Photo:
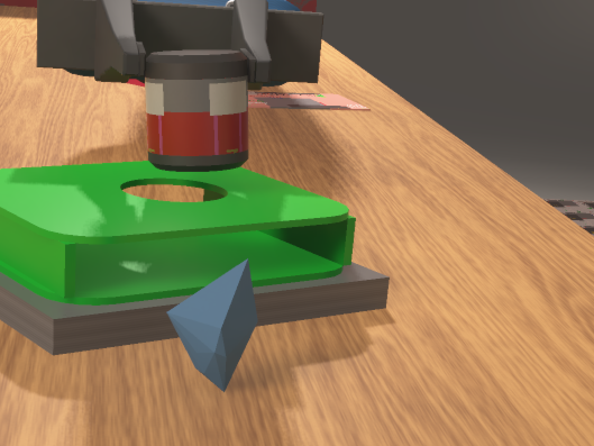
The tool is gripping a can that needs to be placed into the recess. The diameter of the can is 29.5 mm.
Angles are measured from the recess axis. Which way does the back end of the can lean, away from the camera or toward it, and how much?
Away from the camera, 3 degrees.
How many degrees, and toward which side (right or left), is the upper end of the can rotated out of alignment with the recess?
5° to the left
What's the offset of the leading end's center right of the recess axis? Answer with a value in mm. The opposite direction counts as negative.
6.8
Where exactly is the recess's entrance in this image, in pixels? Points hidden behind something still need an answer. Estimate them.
(174, 189)
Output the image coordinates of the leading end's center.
(198, 165)
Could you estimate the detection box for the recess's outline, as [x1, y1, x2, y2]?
[120, 178, 227, 202]
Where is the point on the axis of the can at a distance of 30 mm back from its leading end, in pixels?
(195, 59)
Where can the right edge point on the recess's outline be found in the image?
(227, 193)
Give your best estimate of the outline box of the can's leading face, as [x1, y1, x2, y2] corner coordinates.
[155, 159, 242, 172]
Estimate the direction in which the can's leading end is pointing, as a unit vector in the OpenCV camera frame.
[0.02, 0.95, 0.33]
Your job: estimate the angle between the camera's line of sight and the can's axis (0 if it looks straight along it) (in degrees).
82°
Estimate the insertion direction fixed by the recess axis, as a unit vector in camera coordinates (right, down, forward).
[-0.07, 0.92, 0.37]
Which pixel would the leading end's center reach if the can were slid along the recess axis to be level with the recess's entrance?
(197, 189)
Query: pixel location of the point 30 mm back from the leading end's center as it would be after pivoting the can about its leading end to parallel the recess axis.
(204, 60)
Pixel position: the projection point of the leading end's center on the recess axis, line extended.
(175, 165)
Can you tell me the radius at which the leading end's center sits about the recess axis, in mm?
7.2 mm
